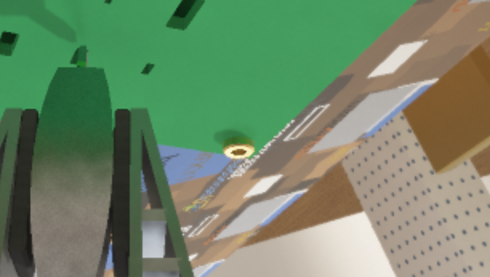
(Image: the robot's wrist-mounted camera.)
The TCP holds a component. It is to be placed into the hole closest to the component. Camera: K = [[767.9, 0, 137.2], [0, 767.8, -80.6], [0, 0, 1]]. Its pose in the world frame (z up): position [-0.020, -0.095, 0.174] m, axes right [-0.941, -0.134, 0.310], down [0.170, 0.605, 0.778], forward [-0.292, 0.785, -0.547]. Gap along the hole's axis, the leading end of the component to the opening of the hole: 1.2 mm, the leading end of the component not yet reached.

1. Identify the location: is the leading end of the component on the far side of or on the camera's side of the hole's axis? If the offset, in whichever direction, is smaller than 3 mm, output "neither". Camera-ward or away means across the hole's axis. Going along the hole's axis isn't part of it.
Camera's side
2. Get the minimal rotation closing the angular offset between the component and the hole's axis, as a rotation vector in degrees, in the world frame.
[0, 0, 0]
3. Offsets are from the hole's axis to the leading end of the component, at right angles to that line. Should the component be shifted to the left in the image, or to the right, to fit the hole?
It should be shifted to the left.
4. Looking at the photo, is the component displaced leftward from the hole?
No
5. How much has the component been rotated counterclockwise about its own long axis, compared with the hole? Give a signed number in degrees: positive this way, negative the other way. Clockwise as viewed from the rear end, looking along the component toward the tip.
19
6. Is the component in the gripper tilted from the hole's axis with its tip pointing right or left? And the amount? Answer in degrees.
0 degrees
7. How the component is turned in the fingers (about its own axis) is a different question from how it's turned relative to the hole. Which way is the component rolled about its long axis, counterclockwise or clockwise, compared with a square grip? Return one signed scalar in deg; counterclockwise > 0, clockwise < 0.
0
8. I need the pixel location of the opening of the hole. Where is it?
[78, 56]
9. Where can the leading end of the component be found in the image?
[83, 50]
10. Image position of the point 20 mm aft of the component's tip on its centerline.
[75, 171]
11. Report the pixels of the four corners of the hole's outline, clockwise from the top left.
[77, 47], [89, 50], [80, 65], [69, 63]
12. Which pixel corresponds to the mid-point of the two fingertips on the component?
[78, 126]
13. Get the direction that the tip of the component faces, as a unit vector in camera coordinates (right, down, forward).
[0.01, -0.75, 0.66]
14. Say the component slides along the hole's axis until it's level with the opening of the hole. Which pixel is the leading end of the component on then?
[84, 44]
